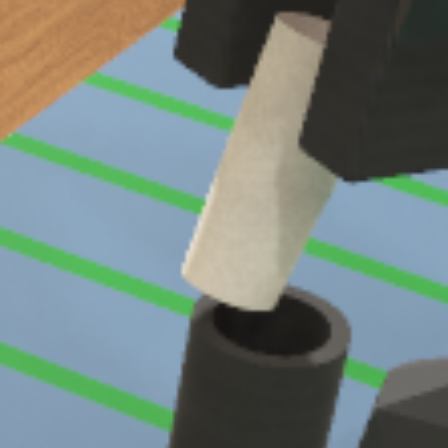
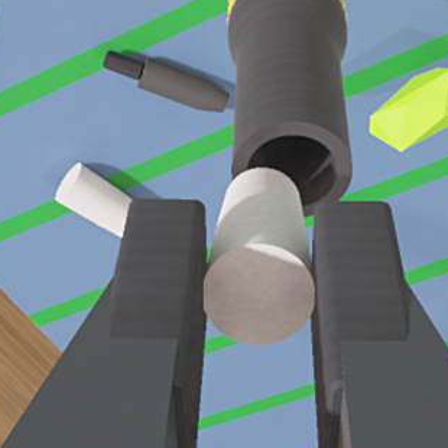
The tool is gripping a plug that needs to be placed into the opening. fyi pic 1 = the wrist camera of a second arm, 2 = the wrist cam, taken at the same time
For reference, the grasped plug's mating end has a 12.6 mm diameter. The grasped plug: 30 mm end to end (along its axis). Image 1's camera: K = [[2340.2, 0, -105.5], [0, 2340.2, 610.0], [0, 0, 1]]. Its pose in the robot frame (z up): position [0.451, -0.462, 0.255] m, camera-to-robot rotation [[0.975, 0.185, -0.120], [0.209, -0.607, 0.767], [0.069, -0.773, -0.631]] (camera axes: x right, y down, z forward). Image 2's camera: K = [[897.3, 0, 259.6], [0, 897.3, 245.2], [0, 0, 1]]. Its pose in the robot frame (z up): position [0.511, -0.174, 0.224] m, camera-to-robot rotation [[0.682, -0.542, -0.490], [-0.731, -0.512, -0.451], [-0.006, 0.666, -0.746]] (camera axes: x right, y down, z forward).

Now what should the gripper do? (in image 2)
Swing the plug's rear end 17.7 degrees farther from the camera, pivoting on its leading end. Shift the plug 4.4 mm right and 3.4 mm closer to the camera. Then guide it straight in.
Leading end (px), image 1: (228, 287)
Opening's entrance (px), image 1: (271, 323)
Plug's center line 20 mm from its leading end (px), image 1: (299, 122)
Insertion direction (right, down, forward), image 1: [-0.07, 0.77, 0.63]
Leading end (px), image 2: (262, 203)
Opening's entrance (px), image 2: (292, 172)
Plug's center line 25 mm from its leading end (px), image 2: (259, 278)
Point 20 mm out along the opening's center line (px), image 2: (295, 264)
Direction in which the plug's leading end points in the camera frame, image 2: [0.02, -0.41, 0.91]
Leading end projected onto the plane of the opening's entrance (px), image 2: (262, 190)
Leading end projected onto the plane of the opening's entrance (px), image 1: (223, 311)
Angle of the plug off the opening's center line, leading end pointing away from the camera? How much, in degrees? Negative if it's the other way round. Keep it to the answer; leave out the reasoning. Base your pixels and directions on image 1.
-12.9
